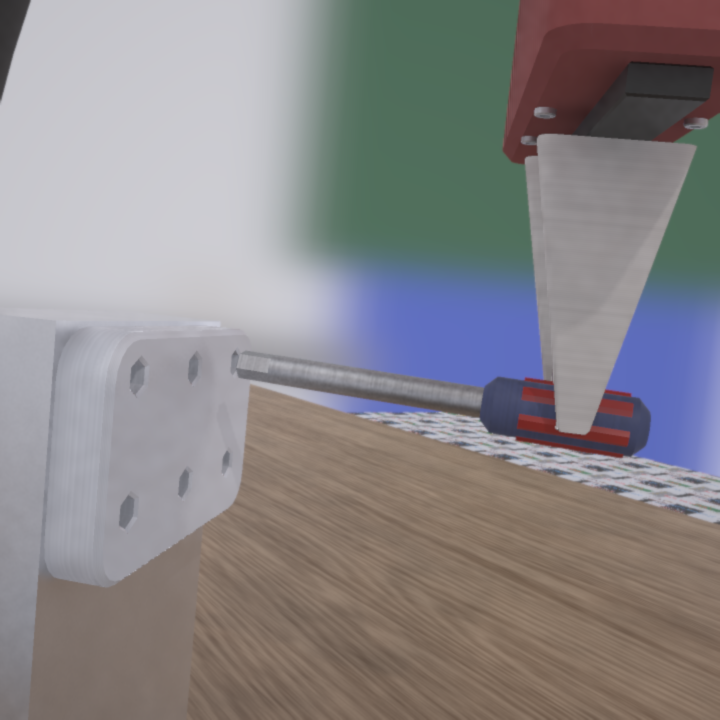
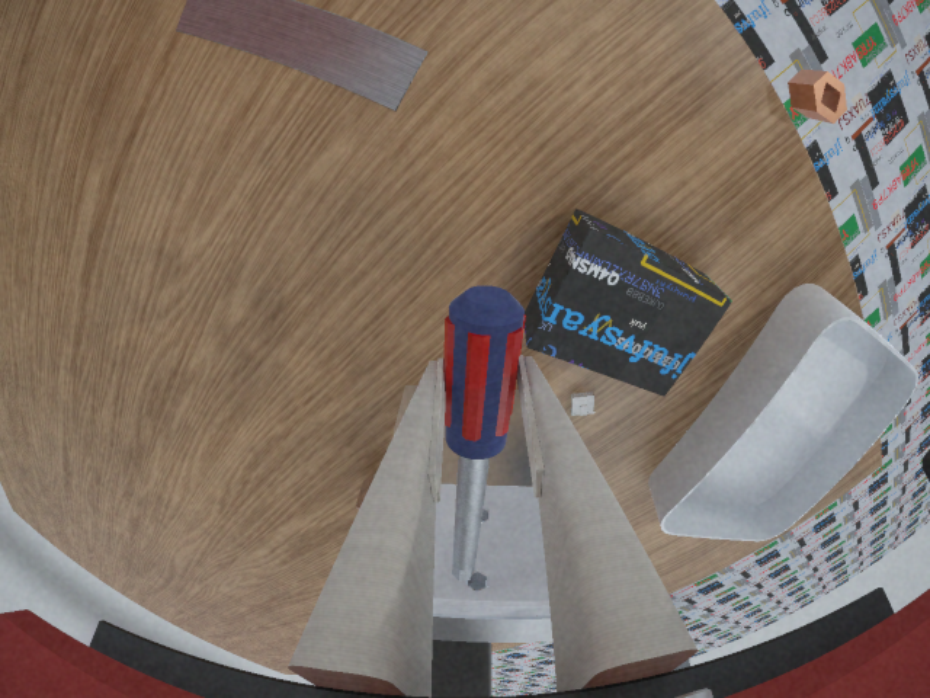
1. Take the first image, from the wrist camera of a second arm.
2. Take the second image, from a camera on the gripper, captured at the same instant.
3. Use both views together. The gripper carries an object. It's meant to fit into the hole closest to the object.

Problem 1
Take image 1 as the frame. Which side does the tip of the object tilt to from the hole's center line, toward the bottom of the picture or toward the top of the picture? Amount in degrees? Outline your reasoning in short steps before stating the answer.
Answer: Tip at (240, 363)
50 mm back along its center line: (409, 391)
If it were straight, that would be at (411, 383)
The difference has a component of 7.3 px toward the bottom of the picture
At about 3.62 px/mm, that's 7.3 / 3.62 = 2.0 mm
Its tail end leans asin(2.0 / 50) = 2° that way, so its tip points toward the top of the picture
So: up, 2 degrees
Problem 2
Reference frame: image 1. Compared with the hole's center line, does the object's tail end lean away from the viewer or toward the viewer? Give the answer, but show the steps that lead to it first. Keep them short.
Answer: If it were straight, the object would be seen about 70° from end-on
It's seen about 68° from end-on
Its tail end leans 70 - 68 = 2° toward the viewer, so its tip points away from the viewer
So: toward
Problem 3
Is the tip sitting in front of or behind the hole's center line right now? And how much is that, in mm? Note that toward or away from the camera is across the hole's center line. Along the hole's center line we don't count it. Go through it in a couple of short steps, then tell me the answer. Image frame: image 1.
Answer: Image 1: tip at (240, 363), hole at (195, 368)
Image 2: tip at (462, 573), hole at (477, 580)
Let g be the gap along the axis, d the offset away from image 1's camera, and s the offset downward in image 1
s ≈ -3.0 mm
In image 1 it looks 12.5 mm out along the axis: 0.92 g + 0.39 d = 12.5
In image 2 it looks -5.6 mm across the axis (right is positive): -1.0 d + 0.06 s = -5.6
Solving: g = 11.3 mm, d = 5.4 mm
So: behind, 5.4 mm
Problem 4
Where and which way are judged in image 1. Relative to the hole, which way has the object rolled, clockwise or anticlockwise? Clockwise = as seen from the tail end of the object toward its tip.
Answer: clockwise
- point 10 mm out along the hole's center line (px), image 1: (228, 372)
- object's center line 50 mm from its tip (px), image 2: (470, 493)
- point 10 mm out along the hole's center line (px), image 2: (478, 569)
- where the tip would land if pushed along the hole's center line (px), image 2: (462, 584)
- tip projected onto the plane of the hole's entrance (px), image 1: (204, 359)
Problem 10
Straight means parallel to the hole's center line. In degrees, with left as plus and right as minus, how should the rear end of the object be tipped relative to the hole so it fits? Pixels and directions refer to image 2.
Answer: +2°
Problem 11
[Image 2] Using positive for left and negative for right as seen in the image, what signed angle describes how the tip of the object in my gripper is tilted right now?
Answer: 2°
